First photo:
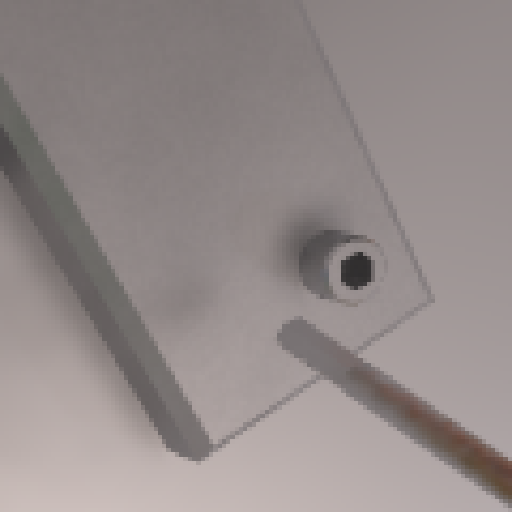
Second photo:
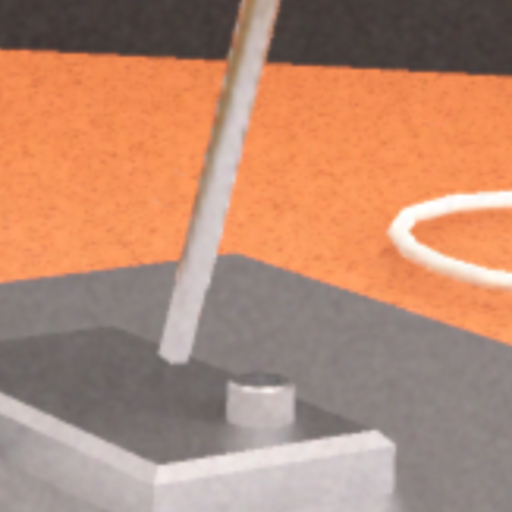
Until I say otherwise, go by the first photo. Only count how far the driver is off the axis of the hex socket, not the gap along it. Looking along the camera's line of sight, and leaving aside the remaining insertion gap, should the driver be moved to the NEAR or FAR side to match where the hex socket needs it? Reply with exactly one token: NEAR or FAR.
FAR
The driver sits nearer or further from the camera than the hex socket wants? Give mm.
Nearer, 8 mm.
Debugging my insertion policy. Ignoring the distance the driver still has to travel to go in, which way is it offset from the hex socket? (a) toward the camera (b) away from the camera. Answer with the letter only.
a
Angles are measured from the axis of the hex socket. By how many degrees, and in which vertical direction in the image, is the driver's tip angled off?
15° up
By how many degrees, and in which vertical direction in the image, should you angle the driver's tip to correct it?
15° down
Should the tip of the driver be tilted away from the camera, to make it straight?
Yes
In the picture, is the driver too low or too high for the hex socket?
It's too low in the picture.
